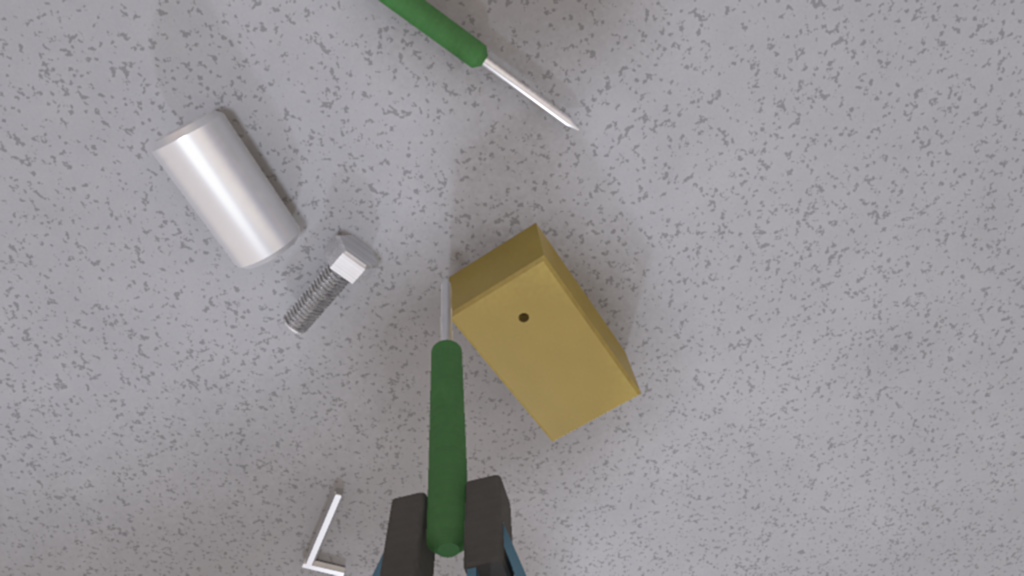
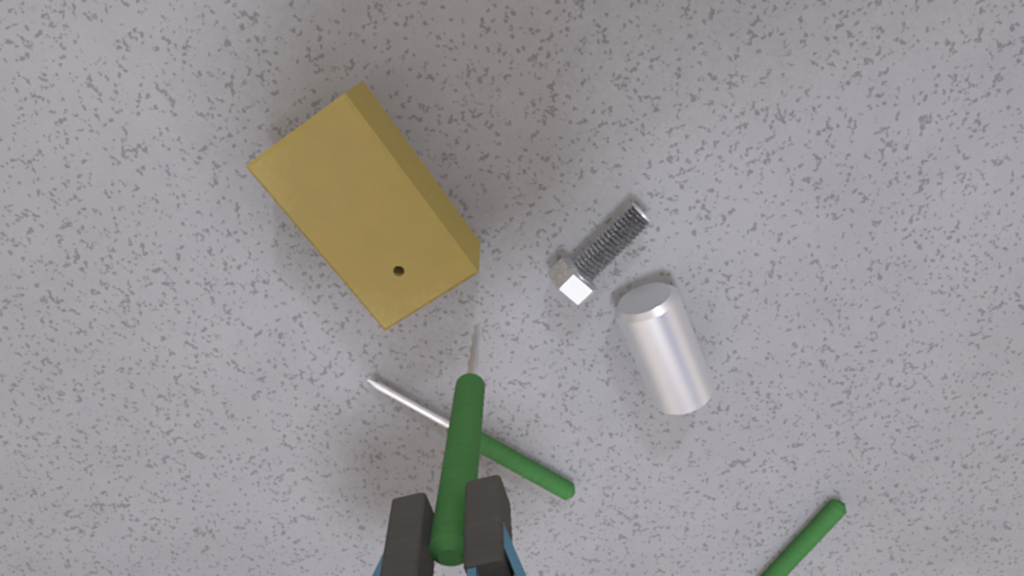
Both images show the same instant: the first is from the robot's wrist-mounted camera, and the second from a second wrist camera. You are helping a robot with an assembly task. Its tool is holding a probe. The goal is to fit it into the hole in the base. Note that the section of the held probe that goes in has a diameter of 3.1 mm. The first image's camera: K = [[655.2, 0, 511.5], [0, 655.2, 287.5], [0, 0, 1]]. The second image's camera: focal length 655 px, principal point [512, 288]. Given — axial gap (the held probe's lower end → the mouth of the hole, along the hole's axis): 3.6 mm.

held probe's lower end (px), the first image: [445, 278]
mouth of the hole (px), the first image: [523, 317]
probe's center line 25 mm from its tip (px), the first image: [446, 322]
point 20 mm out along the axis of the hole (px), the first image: [528, 351]
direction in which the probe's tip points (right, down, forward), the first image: [-0.09, -0.50, 0.86]
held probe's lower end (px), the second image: [478, 323]
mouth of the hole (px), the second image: [398, 271]
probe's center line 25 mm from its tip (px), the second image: [473, 361]
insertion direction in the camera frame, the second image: [-0.03, -0.42, 0.91]
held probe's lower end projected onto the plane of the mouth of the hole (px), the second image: [478, 318]
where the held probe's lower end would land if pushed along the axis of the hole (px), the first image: [446, 272]
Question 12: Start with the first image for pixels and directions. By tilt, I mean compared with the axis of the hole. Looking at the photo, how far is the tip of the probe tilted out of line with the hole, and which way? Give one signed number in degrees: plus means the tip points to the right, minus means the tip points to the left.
-1.6°
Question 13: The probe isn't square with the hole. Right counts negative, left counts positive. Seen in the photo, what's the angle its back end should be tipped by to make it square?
1.6°
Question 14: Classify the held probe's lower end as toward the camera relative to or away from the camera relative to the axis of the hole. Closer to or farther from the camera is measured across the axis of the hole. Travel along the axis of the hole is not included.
toward
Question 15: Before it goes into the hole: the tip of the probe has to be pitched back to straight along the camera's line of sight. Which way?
Away from the lens
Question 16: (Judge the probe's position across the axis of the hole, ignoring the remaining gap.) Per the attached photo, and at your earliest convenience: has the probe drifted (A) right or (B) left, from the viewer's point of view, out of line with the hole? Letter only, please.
B
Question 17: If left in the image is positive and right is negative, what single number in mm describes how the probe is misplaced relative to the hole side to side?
+23.9 mm
